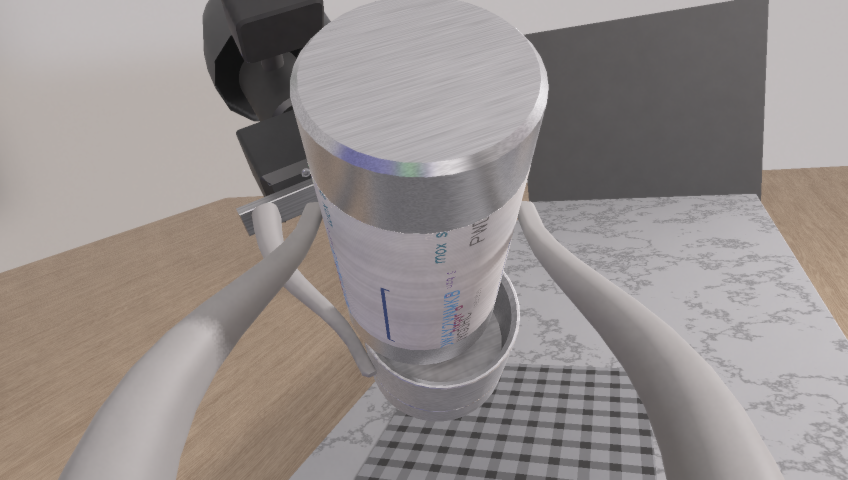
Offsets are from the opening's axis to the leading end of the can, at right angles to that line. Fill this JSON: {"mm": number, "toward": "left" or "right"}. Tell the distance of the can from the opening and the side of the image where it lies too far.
{"mm": 7.8, "toward": "left"}
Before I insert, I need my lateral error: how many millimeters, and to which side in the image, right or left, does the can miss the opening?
7.8 mm, left
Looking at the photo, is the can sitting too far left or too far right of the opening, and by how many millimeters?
Too far left, 7.8 mm
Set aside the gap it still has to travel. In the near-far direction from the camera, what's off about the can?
It's too far from the camera.
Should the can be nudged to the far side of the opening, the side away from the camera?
No
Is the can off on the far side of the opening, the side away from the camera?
Yes
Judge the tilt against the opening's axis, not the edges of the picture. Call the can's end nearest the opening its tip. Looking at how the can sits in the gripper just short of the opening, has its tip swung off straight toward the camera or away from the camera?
Its tip has swung 2° toward the camera.
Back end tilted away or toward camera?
away
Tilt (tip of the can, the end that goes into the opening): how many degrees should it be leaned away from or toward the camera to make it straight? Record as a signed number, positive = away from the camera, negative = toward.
2°
